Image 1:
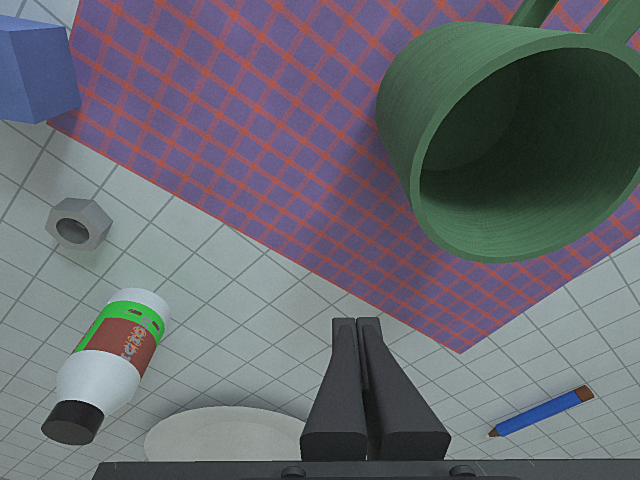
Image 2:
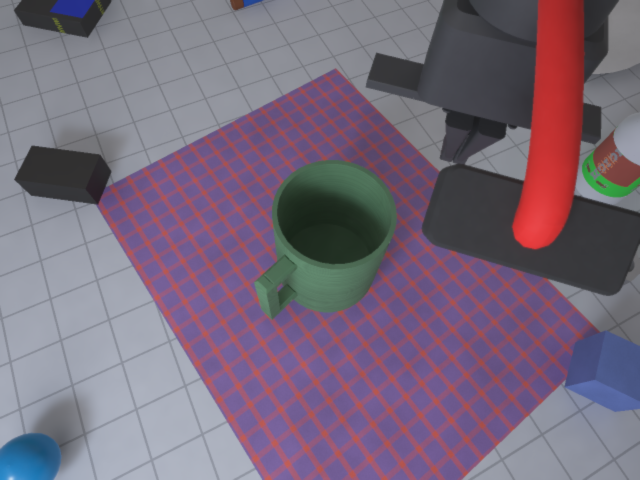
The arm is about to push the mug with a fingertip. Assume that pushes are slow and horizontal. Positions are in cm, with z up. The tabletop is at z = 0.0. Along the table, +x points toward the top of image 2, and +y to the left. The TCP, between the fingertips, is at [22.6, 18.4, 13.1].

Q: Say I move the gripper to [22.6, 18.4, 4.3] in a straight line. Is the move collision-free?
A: No
